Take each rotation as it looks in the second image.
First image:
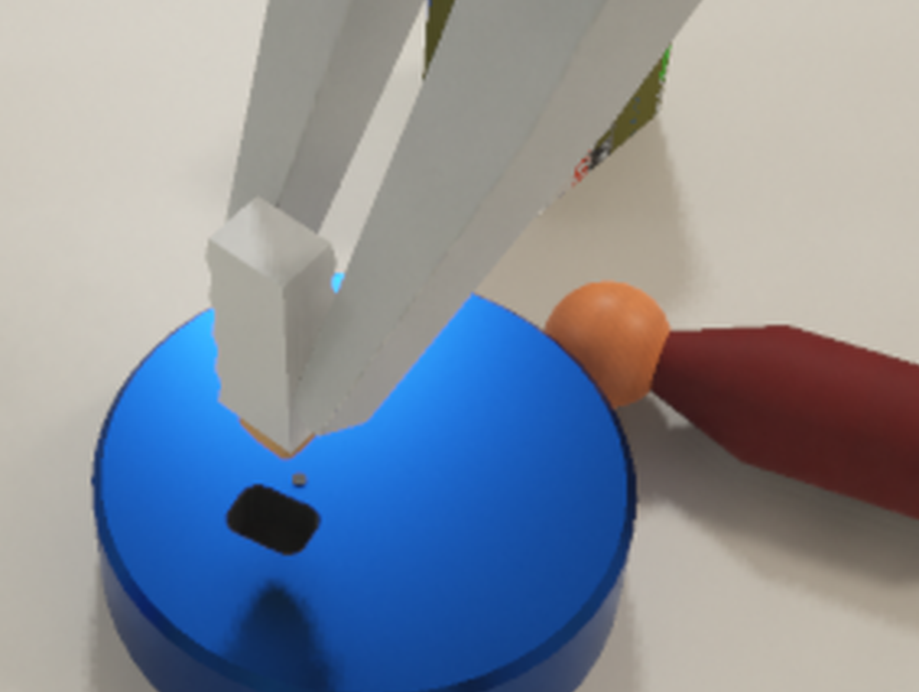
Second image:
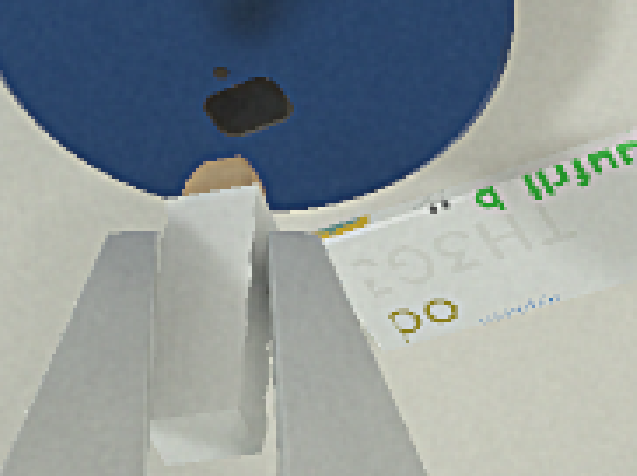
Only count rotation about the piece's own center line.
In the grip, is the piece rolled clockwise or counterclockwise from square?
counterclockwise

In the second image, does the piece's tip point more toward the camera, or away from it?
away
